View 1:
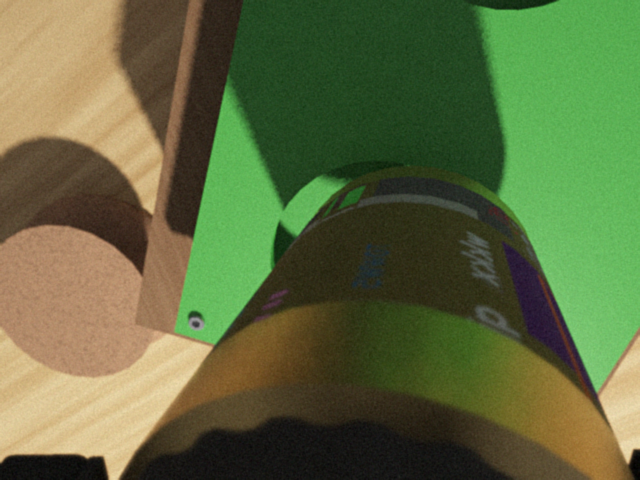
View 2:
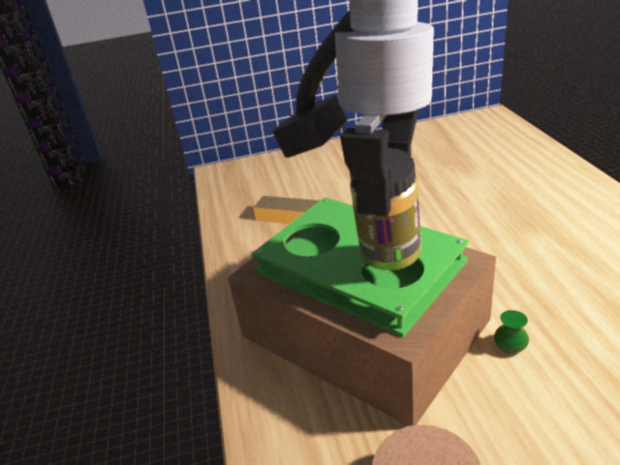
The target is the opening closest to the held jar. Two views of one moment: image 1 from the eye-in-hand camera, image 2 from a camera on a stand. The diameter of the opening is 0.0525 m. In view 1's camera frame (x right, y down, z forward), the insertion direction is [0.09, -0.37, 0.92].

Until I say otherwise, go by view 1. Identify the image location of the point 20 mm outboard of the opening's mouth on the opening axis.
[376, 305]

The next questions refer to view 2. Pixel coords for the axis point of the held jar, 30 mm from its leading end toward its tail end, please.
[387, 223]

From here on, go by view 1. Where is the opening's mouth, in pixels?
[375, 265]

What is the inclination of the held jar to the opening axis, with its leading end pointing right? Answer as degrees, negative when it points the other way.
8

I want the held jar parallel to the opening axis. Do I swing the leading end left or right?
left

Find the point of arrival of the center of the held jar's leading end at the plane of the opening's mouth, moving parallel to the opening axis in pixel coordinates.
[407, 254]

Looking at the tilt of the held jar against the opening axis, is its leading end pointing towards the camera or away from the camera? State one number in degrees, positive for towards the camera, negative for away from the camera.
-2

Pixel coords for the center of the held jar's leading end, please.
[411, 277]

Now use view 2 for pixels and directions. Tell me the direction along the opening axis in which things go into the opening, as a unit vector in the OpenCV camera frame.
[0.12, 0.82, 0.56]

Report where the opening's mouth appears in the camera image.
[392, 268]

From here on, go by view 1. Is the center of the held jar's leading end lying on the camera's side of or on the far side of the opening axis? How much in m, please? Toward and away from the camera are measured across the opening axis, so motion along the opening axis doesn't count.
camera's side, 0.002 m

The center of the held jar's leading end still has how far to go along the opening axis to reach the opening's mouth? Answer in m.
0.013 m

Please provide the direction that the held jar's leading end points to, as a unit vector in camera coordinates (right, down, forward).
[0.23, -0.36, 0.91]

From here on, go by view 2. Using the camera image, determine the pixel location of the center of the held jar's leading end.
[390, 250]

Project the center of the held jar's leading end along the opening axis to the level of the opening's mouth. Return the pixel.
[391, 262]

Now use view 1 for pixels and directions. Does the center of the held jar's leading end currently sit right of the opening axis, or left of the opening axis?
right

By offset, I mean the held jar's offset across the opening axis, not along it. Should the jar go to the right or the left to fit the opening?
It should go to the left.

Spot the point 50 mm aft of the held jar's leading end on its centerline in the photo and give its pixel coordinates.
[388, 442]

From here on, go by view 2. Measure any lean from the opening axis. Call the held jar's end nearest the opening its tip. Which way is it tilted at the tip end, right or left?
right

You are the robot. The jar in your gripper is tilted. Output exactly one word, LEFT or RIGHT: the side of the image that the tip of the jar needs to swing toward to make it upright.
LEFT

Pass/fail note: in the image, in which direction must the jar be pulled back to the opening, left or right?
Right
